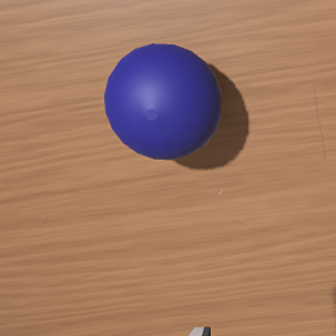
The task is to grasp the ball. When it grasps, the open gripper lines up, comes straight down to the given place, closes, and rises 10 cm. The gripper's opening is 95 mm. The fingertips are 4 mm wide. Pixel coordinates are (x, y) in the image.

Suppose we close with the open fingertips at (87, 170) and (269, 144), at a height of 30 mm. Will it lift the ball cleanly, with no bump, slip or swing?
No
